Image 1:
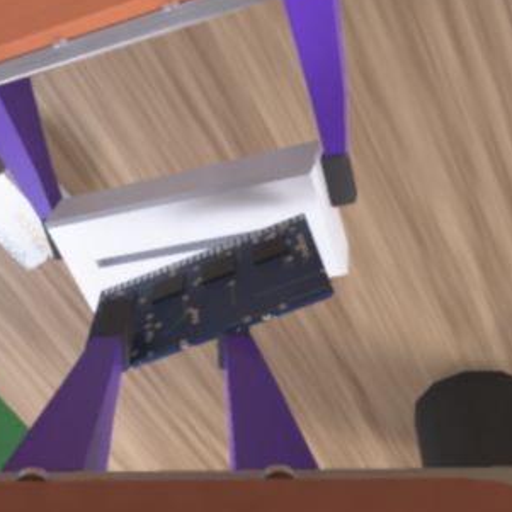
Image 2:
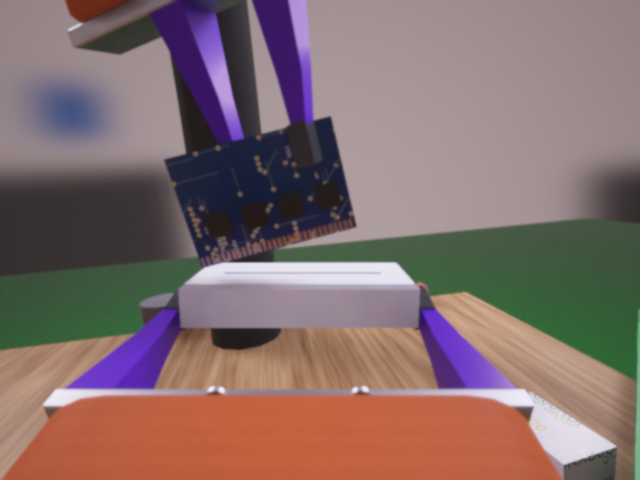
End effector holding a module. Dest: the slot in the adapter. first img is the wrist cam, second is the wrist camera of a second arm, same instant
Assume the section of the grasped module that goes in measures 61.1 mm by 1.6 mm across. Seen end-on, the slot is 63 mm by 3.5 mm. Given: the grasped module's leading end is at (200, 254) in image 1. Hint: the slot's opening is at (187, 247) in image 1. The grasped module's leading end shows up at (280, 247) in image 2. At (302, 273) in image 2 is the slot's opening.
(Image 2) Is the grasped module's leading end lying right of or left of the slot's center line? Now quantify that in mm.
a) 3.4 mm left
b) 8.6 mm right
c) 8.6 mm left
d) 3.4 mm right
c

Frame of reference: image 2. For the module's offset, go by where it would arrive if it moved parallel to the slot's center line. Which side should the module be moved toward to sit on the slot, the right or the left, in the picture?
right

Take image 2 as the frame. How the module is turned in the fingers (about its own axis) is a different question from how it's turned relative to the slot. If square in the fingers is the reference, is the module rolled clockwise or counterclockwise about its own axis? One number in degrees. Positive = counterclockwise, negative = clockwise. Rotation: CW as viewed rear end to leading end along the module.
22

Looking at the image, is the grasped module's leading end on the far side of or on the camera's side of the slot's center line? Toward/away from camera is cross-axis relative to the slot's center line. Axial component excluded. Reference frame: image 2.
camera's side

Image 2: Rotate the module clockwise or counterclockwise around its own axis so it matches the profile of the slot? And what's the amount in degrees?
4° clockwise

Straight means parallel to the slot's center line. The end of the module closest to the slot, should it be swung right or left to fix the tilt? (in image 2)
It should be swung left.

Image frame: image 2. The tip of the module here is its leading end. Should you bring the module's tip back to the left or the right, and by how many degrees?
The left, 15°

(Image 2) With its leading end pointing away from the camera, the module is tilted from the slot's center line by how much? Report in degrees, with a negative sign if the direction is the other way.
5

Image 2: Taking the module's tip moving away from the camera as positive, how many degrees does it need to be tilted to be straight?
-5°

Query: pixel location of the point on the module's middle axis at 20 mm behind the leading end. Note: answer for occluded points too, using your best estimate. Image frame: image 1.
(200, 290)

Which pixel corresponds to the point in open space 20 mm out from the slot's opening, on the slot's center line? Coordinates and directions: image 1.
(171, 290)

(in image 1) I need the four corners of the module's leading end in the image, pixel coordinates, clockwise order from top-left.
(104, 288), (300, 213), (302, 218), (106, 293)

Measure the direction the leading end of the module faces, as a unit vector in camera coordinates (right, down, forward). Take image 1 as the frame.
[0.01, -0.40, 0.91]

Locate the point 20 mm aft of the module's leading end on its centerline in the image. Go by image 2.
(265, 197)

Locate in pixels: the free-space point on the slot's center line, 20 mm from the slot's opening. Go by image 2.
(301, 223)

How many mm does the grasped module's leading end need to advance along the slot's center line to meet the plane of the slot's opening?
11.2 mm

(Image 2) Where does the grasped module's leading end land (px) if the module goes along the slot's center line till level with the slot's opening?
(280, 275)

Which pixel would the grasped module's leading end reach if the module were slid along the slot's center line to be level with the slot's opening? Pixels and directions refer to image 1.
(208, 231)

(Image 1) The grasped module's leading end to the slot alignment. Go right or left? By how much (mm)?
4.4 mm left

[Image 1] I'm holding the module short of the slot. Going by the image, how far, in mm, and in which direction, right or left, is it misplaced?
4.4 mm, right

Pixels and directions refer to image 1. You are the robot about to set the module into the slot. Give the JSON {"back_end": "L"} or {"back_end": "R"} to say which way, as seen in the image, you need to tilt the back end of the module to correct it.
{"back_end": "L"}

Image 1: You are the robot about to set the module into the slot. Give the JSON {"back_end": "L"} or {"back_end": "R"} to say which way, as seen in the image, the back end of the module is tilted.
{"back_end": "R"}
